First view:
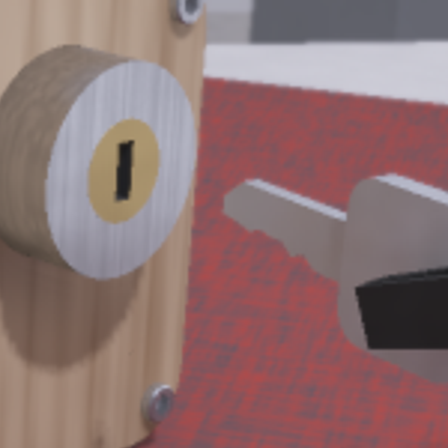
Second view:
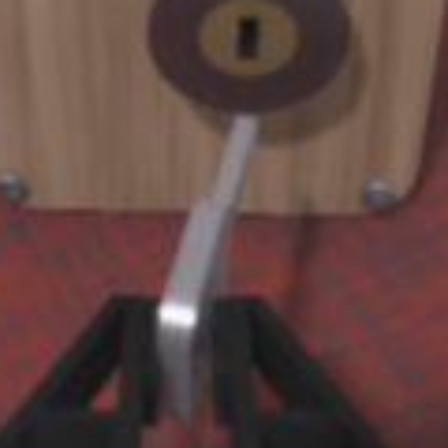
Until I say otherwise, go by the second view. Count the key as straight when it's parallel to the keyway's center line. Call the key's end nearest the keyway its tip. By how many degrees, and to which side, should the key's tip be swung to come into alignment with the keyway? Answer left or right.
12 degrees, left

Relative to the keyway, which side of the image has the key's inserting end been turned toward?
Right
